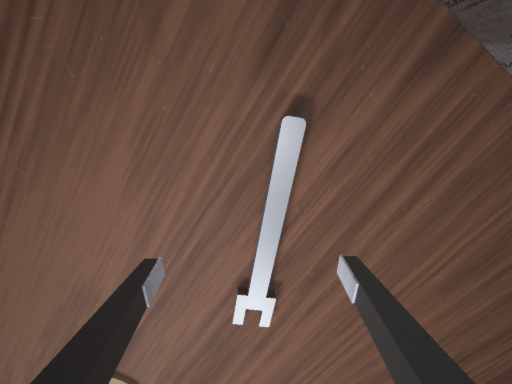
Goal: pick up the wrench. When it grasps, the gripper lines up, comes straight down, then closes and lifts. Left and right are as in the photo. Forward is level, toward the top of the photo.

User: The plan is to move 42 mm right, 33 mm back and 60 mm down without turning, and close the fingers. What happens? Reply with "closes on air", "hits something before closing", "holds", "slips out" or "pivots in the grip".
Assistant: holds
